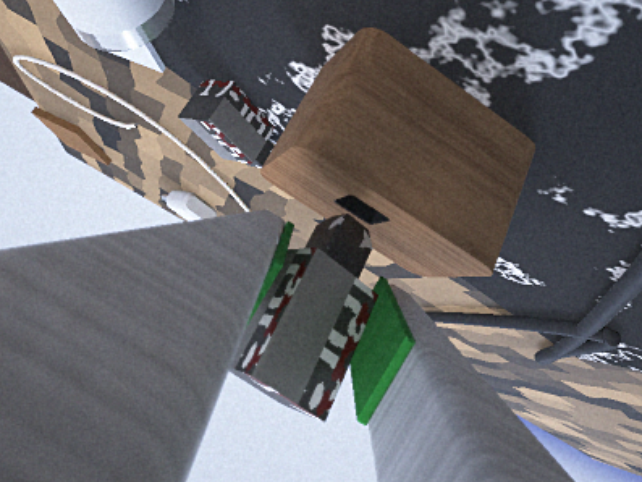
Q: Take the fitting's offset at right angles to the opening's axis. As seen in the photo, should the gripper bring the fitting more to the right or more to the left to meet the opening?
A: It should bring it more to the right.

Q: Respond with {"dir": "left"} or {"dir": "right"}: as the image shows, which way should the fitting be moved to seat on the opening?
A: {"dir": "right"}

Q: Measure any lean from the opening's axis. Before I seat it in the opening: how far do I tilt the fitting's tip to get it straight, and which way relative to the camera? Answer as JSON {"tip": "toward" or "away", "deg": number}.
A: {"tip": "toward", "deg": 6}

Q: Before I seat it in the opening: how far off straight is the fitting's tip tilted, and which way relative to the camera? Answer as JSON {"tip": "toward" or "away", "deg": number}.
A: {"tip": "away", "deg": 6}

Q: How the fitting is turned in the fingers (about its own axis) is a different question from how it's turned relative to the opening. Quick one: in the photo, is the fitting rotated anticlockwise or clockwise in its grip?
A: It's rotated clockwise in its grip.

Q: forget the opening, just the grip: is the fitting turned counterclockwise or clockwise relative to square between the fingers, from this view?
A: clockwise

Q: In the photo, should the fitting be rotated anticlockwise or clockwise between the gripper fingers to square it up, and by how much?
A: It should be rotated 21° anticlockwise between the fingers.

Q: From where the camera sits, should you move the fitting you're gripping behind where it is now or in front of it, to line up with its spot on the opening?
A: Behind

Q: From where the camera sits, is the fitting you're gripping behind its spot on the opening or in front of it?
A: In front

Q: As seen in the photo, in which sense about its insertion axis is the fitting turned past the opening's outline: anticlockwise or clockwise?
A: clockwise

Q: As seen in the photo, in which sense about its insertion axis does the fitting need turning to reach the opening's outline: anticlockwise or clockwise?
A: anticlockwise

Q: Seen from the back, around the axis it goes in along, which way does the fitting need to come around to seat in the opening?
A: Counterclockwise
